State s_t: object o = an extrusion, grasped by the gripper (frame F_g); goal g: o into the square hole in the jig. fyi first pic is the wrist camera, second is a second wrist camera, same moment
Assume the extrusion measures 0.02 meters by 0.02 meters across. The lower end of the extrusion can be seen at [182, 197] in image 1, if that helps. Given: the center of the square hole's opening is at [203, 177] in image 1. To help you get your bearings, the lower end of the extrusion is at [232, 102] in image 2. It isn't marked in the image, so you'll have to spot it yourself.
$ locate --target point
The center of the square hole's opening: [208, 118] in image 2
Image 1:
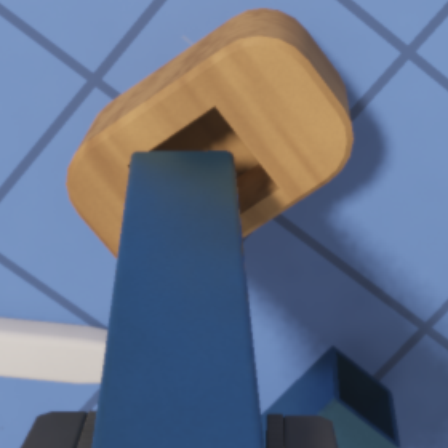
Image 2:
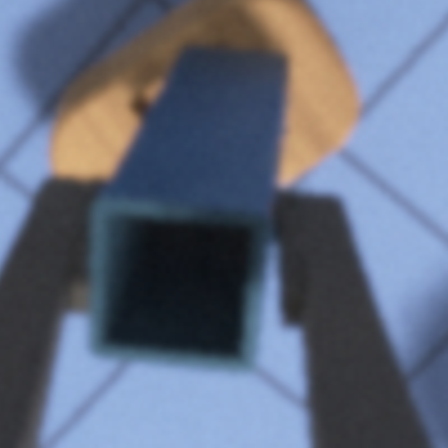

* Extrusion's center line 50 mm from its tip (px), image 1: [179, 362]
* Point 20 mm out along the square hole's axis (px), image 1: [192, 225]
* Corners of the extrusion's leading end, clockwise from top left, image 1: [130, 151], [234, 150], [231, 240], [130, 242]
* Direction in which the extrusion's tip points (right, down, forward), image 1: [-0.13, -0.30, 0.95]
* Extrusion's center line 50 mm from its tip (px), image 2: [205, 190]
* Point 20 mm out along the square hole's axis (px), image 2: [210, 154]
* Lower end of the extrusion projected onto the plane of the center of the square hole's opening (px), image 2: [232, 100]
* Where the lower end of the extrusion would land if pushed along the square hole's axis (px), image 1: [182, 193]

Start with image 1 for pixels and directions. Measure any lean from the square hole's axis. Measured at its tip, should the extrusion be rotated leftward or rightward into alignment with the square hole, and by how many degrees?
Rightward, 6.7°

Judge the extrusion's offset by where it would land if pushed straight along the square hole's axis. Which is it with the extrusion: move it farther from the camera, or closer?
Move it closer to the camera, 4.5 mm.

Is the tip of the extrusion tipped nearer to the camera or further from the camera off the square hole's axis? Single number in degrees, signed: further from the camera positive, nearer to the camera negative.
-0.7
